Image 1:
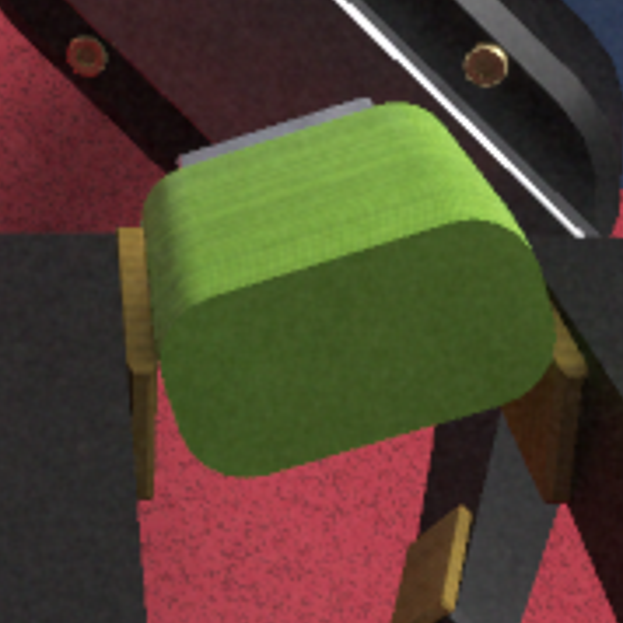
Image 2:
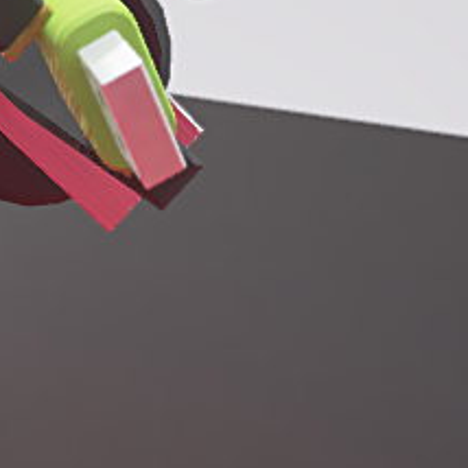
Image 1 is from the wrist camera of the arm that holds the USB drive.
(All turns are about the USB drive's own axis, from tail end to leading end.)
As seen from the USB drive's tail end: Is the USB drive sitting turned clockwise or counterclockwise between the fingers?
counterclockwise

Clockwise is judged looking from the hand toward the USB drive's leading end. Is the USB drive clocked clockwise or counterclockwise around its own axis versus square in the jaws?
counterclockwise

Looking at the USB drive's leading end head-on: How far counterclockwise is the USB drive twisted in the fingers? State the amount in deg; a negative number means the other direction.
-19

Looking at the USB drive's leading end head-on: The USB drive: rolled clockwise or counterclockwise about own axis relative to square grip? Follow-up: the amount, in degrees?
clockwise, 19°
